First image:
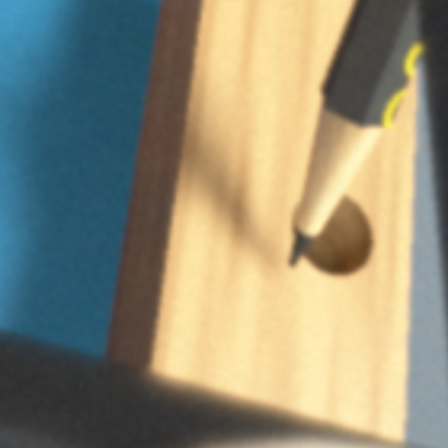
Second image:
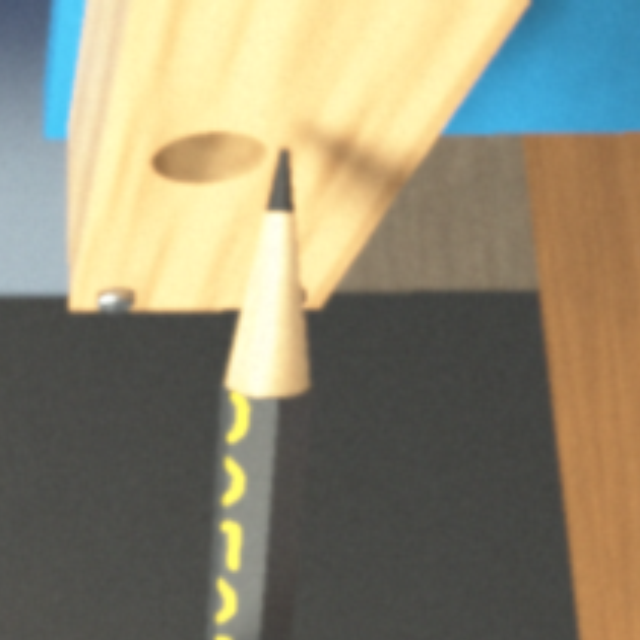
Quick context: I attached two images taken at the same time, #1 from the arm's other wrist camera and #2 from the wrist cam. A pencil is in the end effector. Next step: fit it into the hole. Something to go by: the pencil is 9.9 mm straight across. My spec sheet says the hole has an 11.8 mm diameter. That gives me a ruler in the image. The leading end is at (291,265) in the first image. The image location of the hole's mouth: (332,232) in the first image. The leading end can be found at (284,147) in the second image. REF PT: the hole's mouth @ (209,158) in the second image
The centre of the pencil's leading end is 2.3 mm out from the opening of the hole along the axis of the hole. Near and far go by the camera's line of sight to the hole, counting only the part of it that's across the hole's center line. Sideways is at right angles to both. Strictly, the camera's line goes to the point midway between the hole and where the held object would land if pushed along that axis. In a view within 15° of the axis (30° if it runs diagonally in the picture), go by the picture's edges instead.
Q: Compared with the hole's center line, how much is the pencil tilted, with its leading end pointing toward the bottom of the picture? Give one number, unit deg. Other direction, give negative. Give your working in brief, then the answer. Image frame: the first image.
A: Leading end at (291,265)
30 mm back along its center line: (373,61)
If it were straight, that would be at (393,178)
The difference has a component of 106.0 px toward the top of the picture
At about 8.91 px/mm, that's 106.0 / 8.91 = 11.9 mm
Its back end leans asin(11.9 / 30) = 23° that way, so its leading end points toward the bottom of the picture
Answer: 23

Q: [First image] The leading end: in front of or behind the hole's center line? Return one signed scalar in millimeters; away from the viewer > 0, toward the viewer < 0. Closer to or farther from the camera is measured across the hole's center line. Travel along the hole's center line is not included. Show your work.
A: The first image: leading end at (291,265), hole at (332,232)
The second image: leading end at (284,147), hole at (209,158)
Let g be the gap along the axis, d the offset away from the first image's camera, and s the offset downward in the first image
s ≈ -0.1 mm
In the first image it looks -6.7 mm out along the axis: 0.52 g + 0.85 d = -6.7
In the second image it looks -0.4 mm out along the axis: 0.9 g + 0.27 d - 0.33 s = -0.4
Solving: g = 2.3 mm, d = -9.3 mm
Answer: -9.3

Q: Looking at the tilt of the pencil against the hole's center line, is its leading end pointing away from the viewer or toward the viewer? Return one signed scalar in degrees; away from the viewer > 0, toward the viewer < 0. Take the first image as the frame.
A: -27
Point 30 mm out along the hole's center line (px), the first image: (436,144)
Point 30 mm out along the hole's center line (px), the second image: (213,447)
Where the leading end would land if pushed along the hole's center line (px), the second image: (284,125)
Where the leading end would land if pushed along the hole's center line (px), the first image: (284,271)
